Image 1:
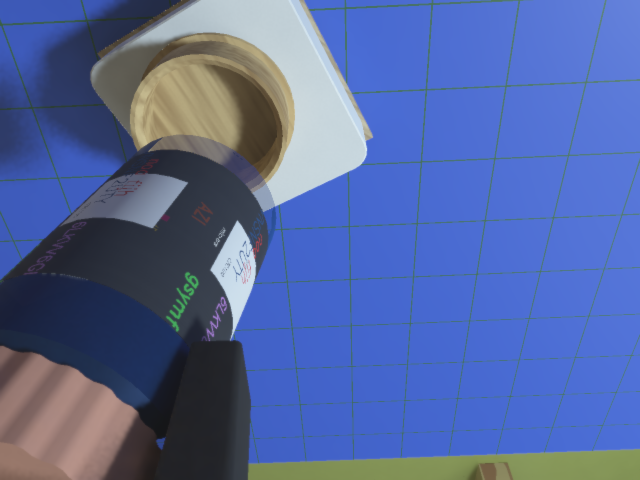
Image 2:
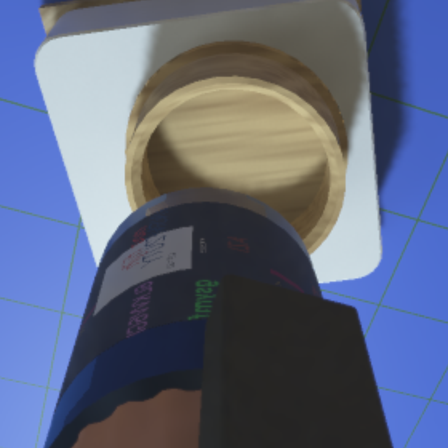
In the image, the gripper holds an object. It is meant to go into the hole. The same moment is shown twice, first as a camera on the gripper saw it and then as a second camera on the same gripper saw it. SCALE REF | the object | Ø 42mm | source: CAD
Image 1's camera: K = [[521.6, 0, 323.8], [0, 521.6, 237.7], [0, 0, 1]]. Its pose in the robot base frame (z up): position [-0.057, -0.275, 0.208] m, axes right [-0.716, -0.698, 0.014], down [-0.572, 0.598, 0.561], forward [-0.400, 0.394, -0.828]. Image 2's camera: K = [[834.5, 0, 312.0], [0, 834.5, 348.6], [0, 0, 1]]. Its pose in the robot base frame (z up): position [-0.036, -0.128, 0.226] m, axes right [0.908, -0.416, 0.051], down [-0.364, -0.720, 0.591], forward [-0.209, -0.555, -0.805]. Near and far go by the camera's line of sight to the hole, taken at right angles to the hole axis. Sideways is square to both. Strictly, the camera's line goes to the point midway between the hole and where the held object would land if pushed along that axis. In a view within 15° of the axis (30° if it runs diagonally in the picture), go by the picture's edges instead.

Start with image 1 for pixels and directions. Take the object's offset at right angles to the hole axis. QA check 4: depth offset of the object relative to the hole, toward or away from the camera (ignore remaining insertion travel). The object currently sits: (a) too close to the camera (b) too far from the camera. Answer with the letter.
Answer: b
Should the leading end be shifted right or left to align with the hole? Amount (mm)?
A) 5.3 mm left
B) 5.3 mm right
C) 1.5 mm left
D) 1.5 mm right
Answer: A
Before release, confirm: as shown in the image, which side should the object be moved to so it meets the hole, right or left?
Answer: Left
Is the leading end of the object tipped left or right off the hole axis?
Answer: right
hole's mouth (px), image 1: (209, 133)
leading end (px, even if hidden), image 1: (201, 205)
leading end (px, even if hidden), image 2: (207, 289)
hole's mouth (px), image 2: (236, 186)
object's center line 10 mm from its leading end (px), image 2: (208, 310)
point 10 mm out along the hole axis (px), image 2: (235, 205)
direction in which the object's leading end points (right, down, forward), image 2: [-0.11, -0.46, 0.88]
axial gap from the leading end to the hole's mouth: 40.4 mm
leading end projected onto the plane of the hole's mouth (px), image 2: (216, 197)
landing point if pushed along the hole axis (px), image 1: (223, 143)
